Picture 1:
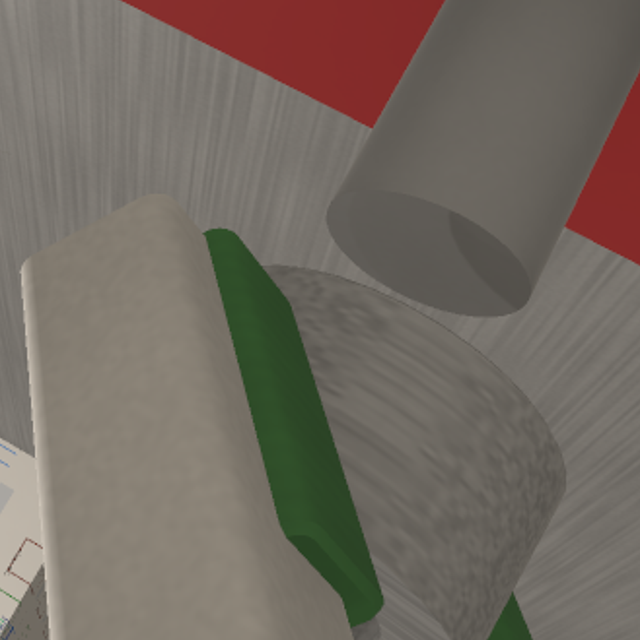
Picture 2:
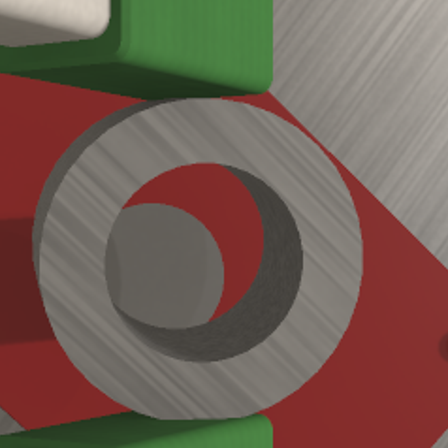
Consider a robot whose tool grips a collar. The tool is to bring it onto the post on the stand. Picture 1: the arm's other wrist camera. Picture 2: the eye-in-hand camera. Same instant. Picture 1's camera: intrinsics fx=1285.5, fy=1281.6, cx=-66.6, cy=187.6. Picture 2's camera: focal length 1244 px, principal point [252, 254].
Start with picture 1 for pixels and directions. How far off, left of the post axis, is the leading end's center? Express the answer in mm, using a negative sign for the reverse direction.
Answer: -1.3
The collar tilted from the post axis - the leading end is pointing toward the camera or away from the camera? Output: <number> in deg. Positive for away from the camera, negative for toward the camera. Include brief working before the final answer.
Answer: If it were straight, the collar would be seen about 68° from end-on
It's seen about 62° from end-on
Its tail end leans 68 - 62 = 6° toward the camera, so its leading end points away from the camera
So: 6
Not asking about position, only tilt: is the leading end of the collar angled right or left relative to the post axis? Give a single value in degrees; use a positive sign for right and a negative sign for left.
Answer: 4
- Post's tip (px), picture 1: [424, 255]
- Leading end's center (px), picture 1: [371, 396]
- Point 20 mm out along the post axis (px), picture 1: [304, 484]
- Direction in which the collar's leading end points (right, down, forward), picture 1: [0.61, -0.69, 0.40]
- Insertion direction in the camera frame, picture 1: [0.54, -0.77, 0.34]
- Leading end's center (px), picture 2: [177, 242]
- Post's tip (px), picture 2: [152, 275]
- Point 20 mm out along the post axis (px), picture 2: [182, 279]
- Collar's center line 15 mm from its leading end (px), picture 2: [204, 262]
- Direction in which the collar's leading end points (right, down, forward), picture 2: [-0.21, -0.13, 0.97]
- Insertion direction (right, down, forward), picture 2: [-0.21, 0.00, 0.98]
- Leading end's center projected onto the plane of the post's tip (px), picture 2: [162, 242]
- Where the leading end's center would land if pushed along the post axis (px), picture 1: [430, 281]
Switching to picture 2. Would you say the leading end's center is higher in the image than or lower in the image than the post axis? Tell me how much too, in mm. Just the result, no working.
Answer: Higher, 3.5 mm
